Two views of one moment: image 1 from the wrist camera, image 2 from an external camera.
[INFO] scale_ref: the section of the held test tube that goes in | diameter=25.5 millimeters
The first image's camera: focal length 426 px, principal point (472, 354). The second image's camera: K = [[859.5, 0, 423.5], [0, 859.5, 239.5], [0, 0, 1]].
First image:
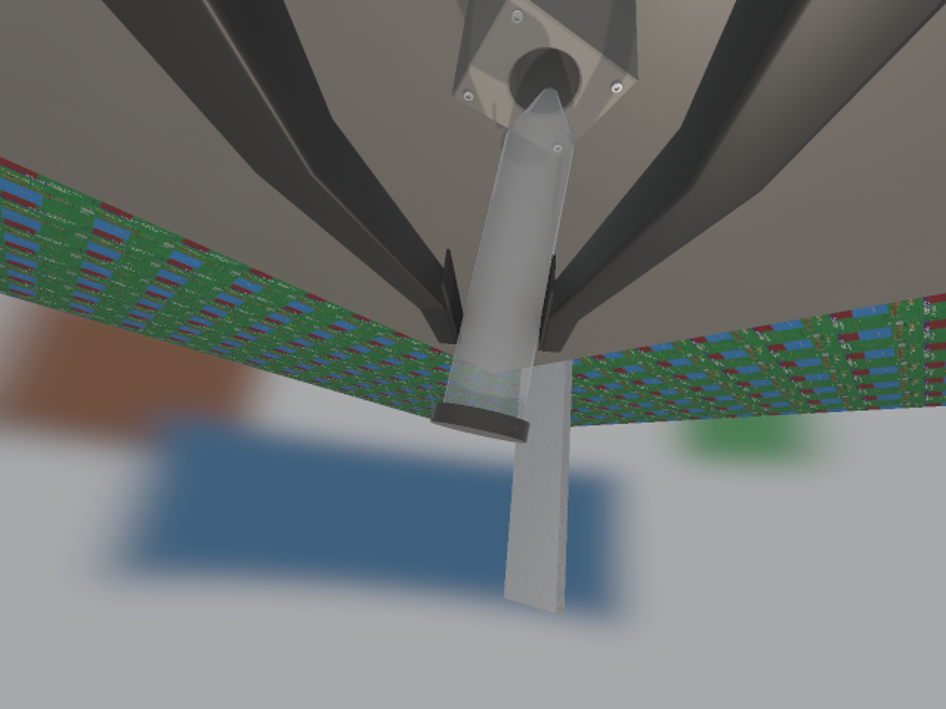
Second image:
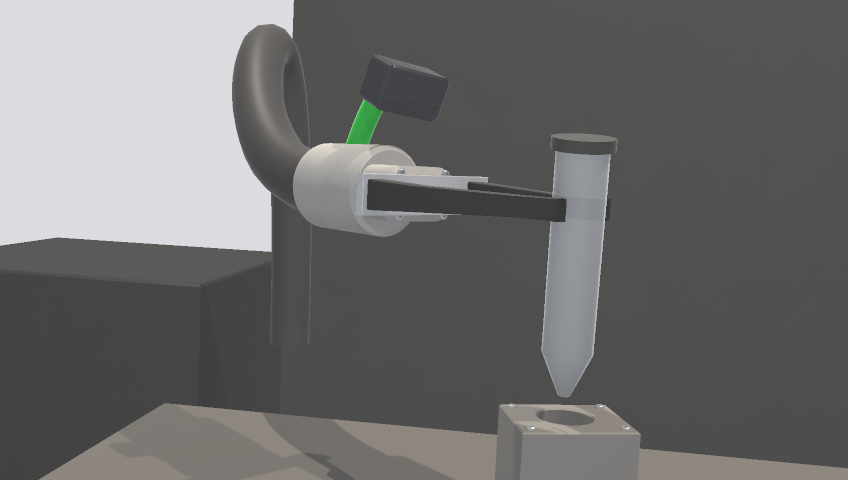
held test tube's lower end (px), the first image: (549, 95)
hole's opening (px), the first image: (544, 85)
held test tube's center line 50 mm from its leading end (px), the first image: (525, 209)
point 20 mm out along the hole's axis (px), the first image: (541, 122)
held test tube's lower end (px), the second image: (563, 394)
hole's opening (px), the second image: (565, 416)
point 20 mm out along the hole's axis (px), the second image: (567, 377)
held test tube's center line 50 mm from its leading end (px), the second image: (571, 300)
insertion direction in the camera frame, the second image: [-0.05, 0.99, 0.09]
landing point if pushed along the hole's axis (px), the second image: (562, 413)
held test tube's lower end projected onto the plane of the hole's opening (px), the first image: (550, 76)
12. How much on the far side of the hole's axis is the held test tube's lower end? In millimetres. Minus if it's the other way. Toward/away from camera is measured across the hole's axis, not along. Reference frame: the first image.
-3.4
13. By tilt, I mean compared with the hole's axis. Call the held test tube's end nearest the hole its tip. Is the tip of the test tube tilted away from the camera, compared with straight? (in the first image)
No
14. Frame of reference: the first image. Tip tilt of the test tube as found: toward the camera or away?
As found, the tip is tilted 5.8° toward the camera.
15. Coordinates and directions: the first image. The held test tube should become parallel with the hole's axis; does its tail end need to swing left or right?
right
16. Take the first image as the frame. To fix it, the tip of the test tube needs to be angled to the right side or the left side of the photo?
It needs to be angled to the left side.
